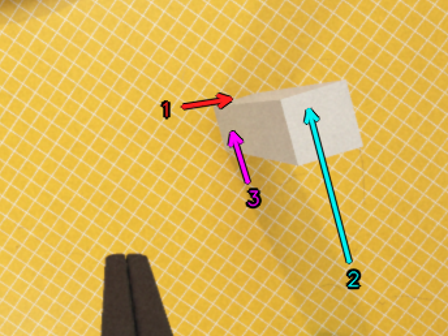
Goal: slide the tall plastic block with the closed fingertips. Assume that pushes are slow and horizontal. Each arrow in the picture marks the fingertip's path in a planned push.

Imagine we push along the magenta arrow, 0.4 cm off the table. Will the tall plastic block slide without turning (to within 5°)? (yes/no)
no
